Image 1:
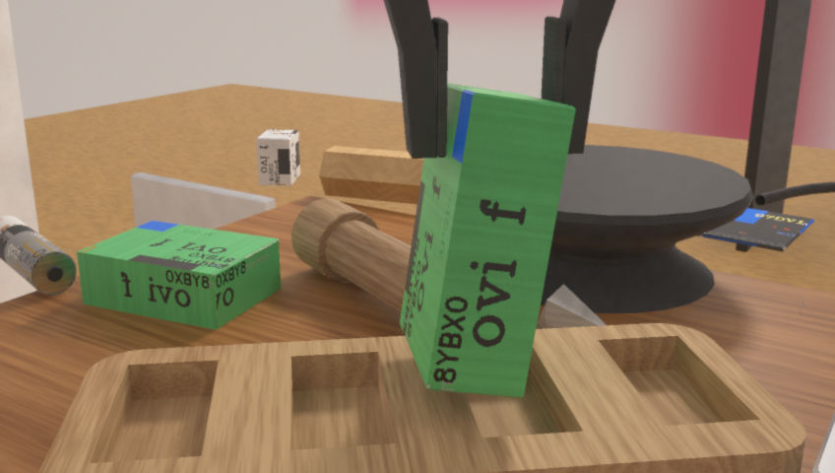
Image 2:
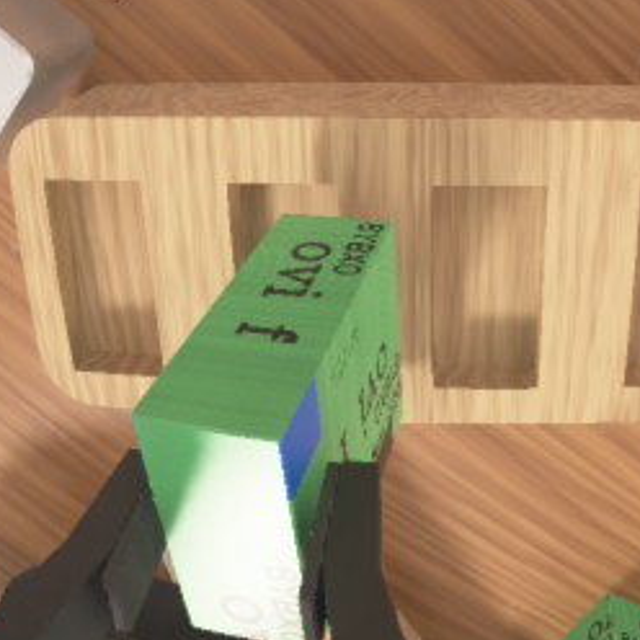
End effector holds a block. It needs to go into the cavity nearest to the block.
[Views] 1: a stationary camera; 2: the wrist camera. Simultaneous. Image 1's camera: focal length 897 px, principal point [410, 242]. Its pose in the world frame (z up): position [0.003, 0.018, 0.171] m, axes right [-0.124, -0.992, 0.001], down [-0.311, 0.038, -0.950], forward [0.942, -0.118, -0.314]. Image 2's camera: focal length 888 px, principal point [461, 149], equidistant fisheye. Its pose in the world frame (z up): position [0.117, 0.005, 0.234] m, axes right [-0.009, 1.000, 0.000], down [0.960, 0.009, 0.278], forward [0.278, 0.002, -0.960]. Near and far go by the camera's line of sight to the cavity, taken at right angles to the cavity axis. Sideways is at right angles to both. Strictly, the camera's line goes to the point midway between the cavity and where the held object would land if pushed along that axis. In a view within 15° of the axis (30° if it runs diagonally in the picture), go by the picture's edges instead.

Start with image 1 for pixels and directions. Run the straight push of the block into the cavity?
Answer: No. Tilt the block's rear end 8° to the left and 7° toward the viewer, pivoting on its leading end. Shift the block 13.1 mm to the right. Then push it straight in.
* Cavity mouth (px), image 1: [509, 385]
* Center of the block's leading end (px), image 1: [455, 358]
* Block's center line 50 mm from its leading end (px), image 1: [488, 154]
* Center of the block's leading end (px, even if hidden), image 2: [346, 317]
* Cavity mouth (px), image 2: [288, 289]
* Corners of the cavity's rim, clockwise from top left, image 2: [226, 182], [337, 184], [347, 386], [245, 382]
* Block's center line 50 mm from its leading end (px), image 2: [261, 484]
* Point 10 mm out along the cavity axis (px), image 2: [279, 311]
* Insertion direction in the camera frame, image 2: [0.00, -0.28, 0.96]
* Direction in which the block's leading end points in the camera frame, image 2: [0.16, -0.36, 0.92]
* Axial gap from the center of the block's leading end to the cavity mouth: 6.6 mm
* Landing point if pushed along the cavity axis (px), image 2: [349, 303]
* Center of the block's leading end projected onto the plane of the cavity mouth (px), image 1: [455, 383]
